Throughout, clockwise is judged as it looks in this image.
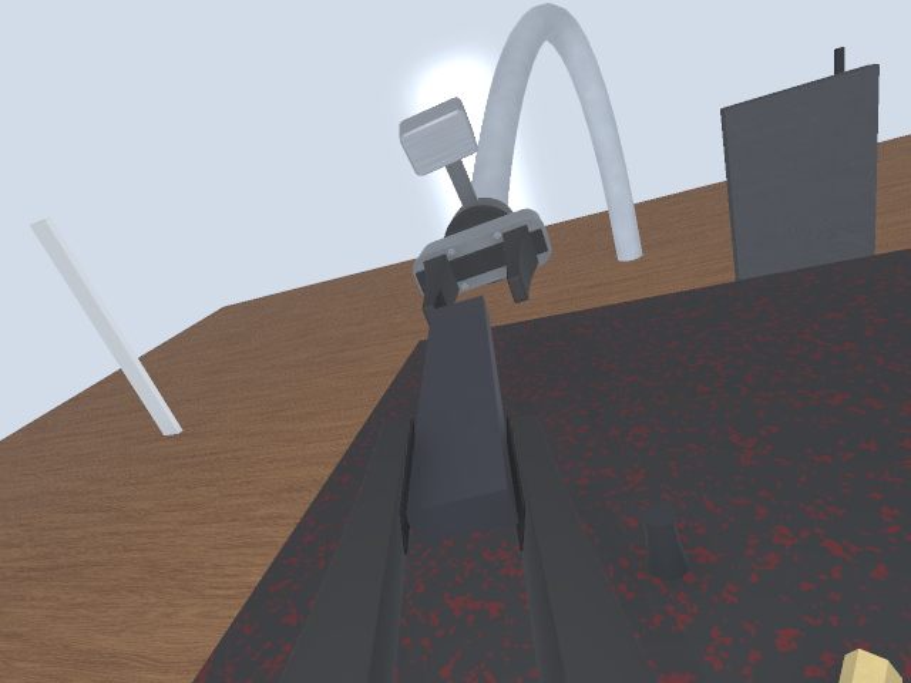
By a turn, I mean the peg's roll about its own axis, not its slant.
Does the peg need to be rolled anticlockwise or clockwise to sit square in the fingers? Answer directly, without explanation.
Clockwise
